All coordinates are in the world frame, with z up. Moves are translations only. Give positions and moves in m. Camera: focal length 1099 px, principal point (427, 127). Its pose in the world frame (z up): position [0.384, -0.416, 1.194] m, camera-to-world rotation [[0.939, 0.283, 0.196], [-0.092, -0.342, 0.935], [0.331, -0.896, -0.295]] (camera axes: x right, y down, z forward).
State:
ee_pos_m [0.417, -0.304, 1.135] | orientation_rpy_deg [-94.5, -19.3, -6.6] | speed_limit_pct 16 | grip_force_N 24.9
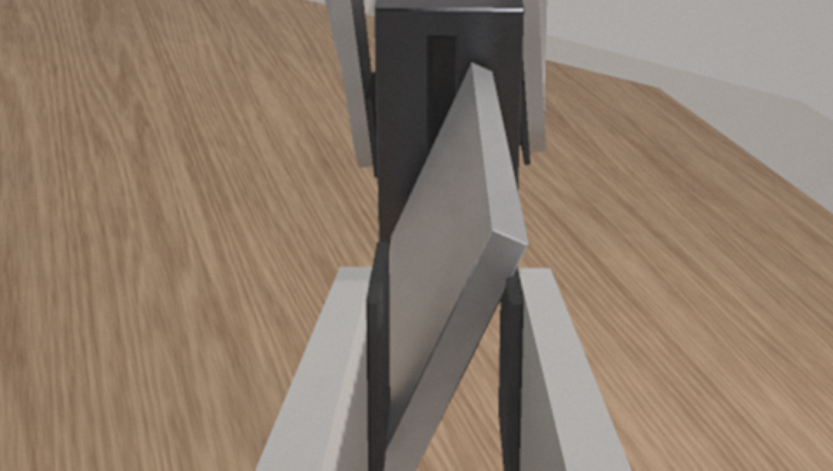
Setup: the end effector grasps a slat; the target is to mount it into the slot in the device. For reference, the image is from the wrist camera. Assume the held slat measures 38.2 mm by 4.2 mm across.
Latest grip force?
24.9 N

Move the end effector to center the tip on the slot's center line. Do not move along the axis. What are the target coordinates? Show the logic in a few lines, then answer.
Now at [0.417, -0.304, 1.135]
Move by [-0.001, 0.000, 0.002]
x: 0.417 - 0.001 = 0.416
y: -0.304 + 0.000 = -0.304
z: 1.135 + 0.002 = 1.137
Answer: [0.416, -0.304, 1.137]
